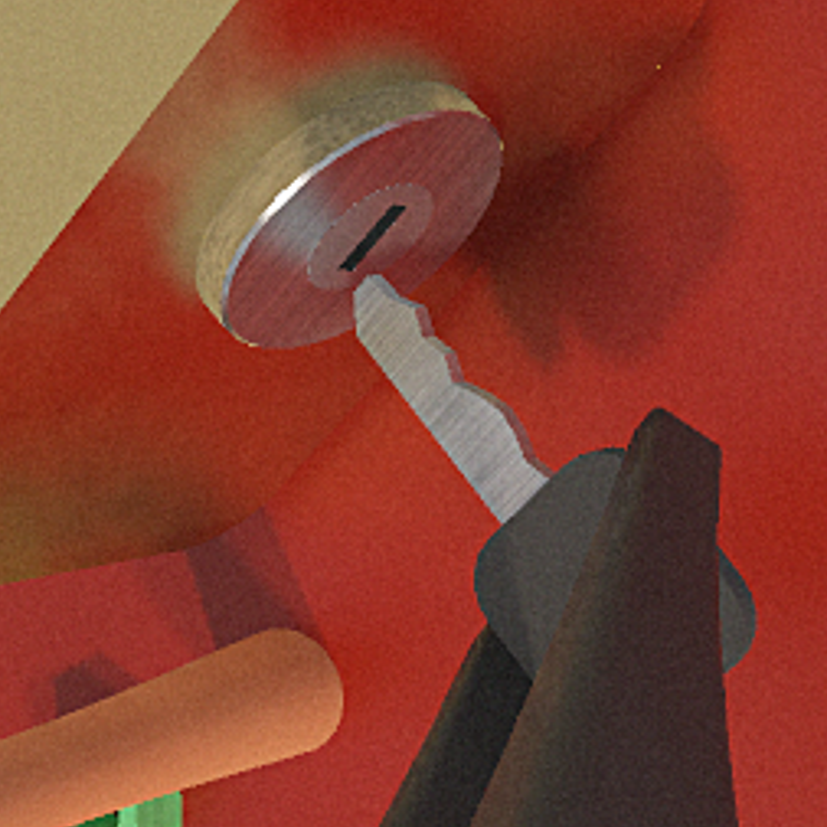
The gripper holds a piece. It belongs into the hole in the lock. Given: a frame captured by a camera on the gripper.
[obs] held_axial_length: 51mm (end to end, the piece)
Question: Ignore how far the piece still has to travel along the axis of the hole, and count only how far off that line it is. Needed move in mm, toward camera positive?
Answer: 1.8 mm
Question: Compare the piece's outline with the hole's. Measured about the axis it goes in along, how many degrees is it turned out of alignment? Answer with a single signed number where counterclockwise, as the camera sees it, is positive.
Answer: +9 degrees
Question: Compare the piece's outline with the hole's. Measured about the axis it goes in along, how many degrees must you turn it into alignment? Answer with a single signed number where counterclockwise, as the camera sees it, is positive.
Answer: -9 degrees
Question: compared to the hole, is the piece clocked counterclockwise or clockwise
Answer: counterclockwise
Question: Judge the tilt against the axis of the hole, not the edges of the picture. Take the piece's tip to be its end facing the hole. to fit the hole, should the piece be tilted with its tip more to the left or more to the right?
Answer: left
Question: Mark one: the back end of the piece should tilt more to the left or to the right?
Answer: right
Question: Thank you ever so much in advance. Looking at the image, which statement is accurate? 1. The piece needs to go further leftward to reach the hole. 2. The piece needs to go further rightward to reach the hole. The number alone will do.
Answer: 2
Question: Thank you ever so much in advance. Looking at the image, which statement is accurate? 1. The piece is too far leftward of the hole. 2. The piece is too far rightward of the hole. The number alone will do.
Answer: 1
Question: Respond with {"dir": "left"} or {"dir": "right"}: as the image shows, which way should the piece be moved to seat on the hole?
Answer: {"dir": "right"}
